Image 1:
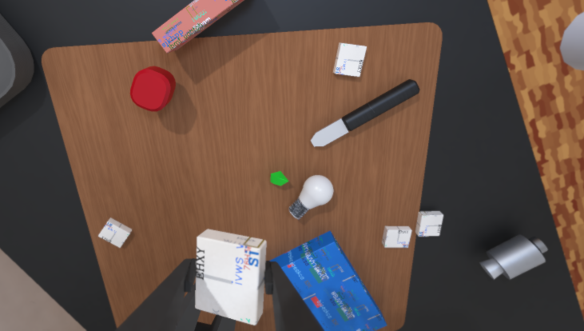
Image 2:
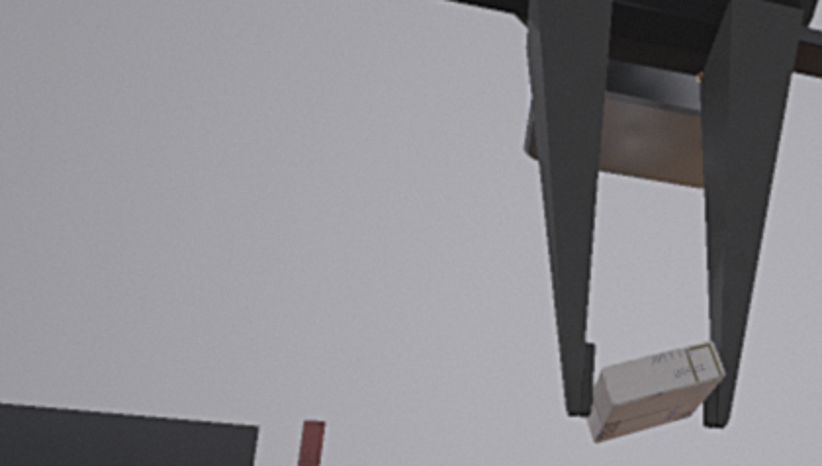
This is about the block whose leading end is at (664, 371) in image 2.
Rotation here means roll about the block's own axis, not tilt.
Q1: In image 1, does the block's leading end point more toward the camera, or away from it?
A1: Away
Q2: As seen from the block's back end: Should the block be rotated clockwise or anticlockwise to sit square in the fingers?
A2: Anticlockwise
